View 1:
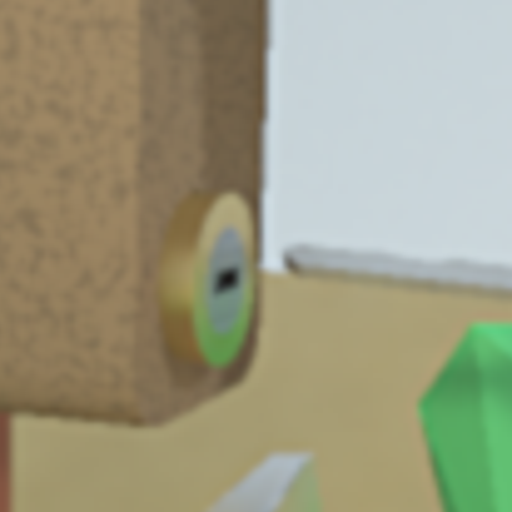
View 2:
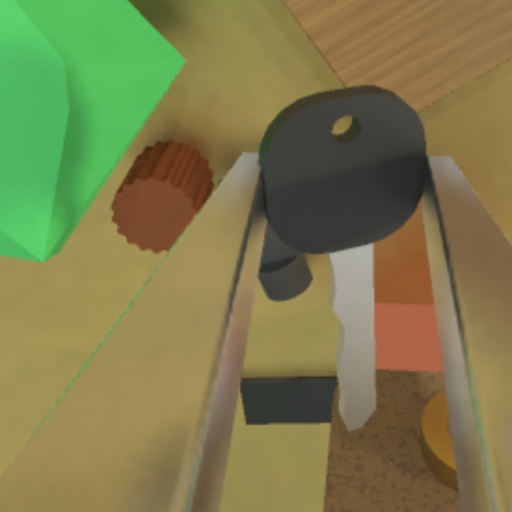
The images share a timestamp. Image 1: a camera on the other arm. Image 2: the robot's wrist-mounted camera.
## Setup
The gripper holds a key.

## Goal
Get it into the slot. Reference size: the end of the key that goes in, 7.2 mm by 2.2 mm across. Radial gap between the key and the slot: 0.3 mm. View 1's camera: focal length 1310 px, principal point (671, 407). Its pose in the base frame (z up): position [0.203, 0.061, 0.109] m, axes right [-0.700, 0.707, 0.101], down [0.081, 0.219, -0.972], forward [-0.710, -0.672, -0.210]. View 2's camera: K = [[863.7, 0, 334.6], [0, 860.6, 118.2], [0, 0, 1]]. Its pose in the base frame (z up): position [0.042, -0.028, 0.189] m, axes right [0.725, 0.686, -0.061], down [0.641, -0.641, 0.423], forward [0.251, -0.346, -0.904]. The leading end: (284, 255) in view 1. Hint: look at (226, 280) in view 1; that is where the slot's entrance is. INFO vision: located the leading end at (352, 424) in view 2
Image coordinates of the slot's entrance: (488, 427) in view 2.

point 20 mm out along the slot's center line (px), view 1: (387, 297)
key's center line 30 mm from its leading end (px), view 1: (499, 279)
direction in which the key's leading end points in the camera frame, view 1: [-0.99, -0.11, -0.04]
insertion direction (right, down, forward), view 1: [-0.99, -0.10, 0.01]
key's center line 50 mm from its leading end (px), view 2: (343, 141)
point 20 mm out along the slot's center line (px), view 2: (500, 326)
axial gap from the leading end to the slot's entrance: 0 mm
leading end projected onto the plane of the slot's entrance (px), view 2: (352, 425)
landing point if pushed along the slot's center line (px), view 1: (282, 255)

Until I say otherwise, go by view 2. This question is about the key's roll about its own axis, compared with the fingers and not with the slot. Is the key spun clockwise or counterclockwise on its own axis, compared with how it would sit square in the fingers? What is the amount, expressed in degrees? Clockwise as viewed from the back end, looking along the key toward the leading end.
counterclockwise, 21.2°

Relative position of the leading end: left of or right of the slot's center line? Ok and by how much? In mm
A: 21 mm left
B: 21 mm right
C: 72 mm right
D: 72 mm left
A

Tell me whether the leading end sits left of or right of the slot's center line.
left

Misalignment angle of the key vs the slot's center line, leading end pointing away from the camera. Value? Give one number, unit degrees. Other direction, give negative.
-0.6

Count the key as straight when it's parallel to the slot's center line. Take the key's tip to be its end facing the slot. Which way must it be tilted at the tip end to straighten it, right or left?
left

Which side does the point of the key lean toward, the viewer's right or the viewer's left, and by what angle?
The viewer's right, 2.5°

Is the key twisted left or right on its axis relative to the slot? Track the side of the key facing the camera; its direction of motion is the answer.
right

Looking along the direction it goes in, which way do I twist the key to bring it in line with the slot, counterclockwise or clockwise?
Twist it 23.6° clockwise.

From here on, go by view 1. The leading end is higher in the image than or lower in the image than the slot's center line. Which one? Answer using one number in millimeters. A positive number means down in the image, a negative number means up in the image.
-4

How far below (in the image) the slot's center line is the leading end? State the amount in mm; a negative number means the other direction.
-4

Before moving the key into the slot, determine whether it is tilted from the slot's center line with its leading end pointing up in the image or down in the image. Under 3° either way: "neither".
neither
